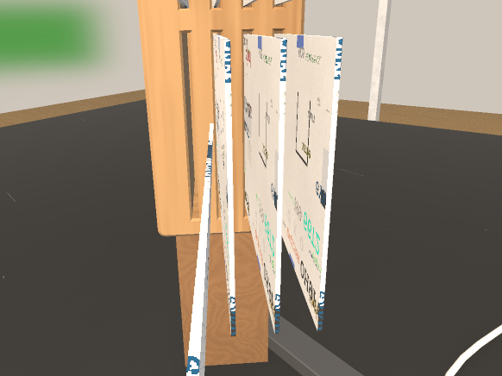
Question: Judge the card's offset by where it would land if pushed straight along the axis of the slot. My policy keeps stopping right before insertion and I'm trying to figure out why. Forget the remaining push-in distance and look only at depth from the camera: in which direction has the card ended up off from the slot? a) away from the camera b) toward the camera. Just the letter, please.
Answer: a
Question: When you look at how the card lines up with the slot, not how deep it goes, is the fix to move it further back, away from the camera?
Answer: No
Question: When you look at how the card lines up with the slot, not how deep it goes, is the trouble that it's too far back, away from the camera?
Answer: Yes
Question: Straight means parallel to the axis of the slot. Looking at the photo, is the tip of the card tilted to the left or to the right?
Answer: To the right.
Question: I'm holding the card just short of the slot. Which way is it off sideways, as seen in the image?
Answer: Right.
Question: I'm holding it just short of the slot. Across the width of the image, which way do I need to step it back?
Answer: To the left.
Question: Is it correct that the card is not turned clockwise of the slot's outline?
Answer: No
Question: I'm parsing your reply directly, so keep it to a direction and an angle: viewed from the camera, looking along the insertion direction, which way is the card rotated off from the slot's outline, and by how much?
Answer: clockwise 3.8°
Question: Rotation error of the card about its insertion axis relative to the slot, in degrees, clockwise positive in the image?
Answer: +3.8
